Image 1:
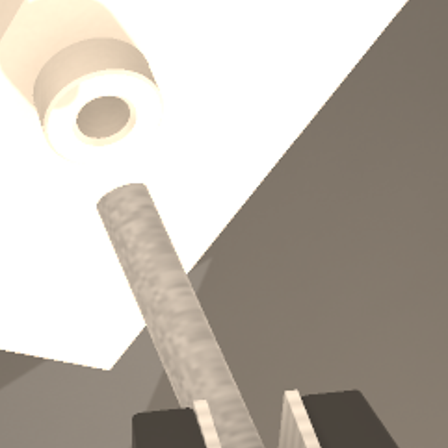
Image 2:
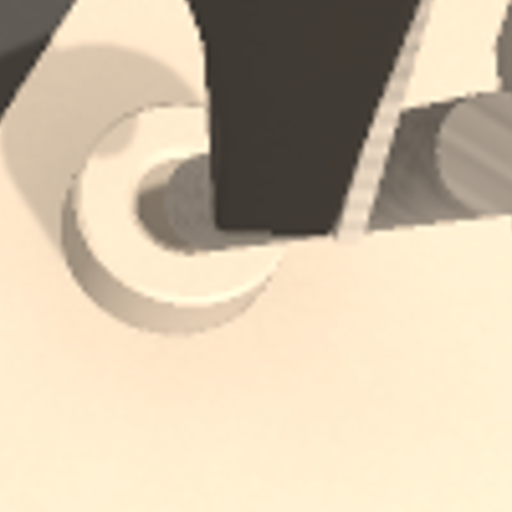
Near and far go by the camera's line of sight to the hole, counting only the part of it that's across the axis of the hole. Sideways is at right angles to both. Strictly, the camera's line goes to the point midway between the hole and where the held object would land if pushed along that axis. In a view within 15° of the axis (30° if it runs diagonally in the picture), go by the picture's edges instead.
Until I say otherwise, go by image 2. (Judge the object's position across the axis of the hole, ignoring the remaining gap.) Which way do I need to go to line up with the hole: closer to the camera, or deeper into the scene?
Deeper into the scene.
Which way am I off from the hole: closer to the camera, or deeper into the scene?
Closer to the camera.
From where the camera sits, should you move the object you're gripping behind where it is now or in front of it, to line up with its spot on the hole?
Behind
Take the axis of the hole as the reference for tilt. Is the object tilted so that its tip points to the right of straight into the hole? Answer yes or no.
no
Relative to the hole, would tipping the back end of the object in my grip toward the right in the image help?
No
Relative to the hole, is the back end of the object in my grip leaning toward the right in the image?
Yes
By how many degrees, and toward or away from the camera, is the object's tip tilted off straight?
12 degrees, away from the camera.
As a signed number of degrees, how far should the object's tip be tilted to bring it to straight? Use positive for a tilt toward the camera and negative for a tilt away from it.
+12°
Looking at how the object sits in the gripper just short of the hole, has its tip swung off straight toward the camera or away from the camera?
Its tip has swung 12° away from the camera.
